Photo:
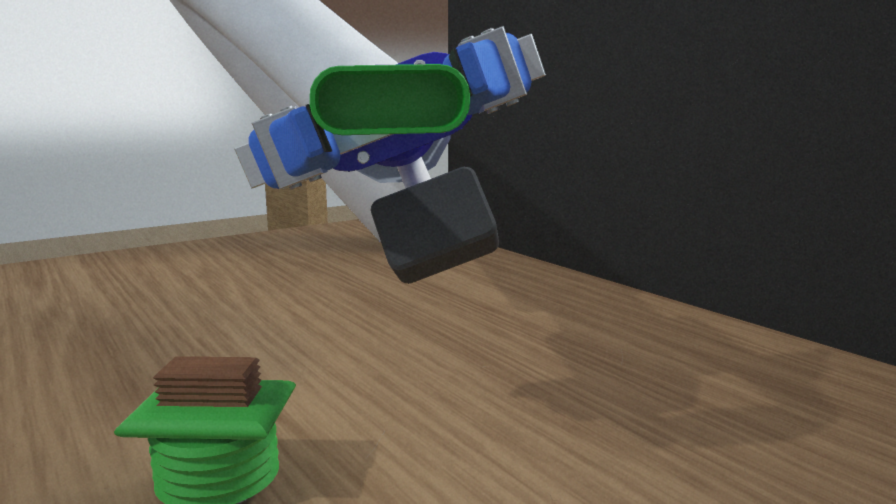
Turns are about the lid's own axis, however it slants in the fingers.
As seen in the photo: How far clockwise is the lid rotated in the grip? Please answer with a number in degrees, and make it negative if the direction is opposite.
+19

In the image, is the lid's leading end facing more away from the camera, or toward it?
Toward

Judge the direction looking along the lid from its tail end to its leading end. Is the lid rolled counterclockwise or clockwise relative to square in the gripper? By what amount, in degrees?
19° counterclockwise
